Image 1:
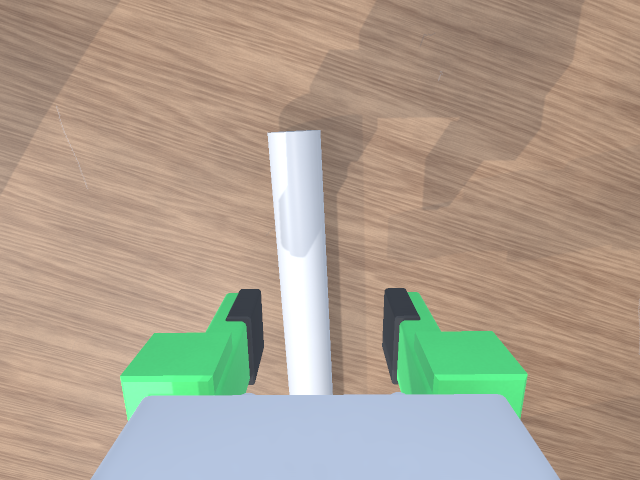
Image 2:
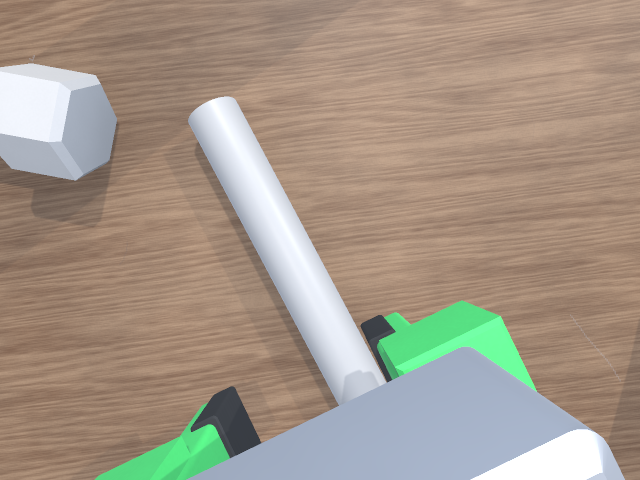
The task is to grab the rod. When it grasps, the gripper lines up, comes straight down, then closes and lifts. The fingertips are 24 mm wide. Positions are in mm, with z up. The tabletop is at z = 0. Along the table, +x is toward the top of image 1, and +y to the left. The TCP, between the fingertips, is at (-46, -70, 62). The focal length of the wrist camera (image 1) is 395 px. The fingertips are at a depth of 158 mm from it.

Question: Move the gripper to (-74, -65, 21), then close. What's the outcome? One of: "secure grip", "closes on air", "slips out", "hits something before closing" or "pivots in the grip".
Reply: slips out

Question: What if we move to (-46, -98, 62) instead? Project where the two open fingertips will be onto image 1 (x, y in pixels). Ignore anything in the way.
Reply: (332, 319) and (452, 318)

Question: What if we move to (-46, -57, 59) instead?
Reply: (231, 315) and (349, 314)

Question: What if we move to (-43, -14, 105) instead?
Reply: (47, 378) and (211, 377)

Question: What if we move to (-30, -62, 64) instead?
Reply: (237, 283) and (363, 282)

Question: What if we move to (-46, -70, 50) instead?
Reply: (266, 305) and (378, 304)

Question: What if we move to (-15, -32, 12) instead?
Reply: (197, 215) and (293, 214)
